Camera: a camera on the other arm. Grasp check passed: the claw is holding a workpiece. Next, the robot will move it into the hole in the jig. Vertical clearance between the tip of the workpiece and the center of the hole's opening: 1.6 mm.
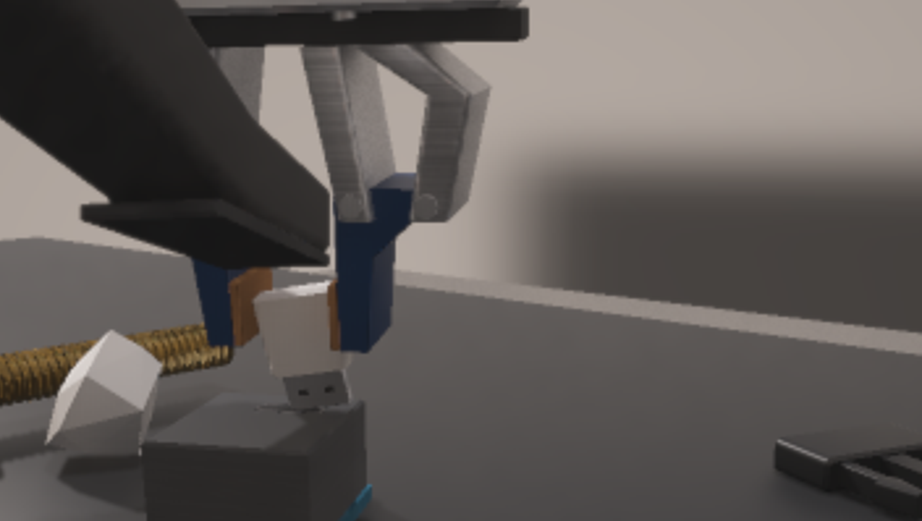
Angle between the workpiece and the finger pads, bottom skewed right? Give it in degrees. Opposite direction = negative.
9

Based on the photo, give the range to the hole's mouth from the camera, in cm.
24.5 cm

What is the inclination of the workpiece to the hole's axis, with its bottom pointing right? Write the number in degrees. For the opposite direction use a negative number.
12

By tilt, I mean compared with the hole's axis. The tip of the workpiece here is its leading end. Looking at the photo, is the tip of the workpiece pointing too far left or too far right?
It's pointing too far right.

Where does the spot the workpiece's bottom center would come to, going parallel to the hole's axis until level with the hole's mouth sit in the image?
x=323, y=410

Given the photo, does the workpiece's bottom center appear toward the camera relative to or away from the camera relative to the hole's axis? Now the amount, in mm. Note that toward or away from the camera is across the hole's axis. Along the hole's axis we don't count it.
Hard to tell from this view: probably between 11.0 mm toward and 1.0 mm toward. I'd look again from closer, or from another side.

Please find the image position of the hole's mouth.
x=290, y=408

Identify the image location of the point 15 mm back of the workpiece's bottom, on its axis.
x=307, y=343

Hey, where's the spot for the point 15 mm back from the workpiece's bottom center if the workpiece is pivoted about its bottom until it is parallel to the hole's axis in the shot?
x=321, y=338

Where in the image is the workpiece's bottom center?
x=323, y=403

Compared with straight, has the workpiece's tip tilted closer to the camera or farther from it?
Farther from the camera.

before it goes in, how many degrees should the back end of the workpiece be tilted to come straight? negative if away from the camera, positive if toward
-8°

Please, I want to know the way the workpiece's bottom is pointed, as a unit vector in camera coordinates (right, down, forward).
[0.20, 0.89, 0.41]
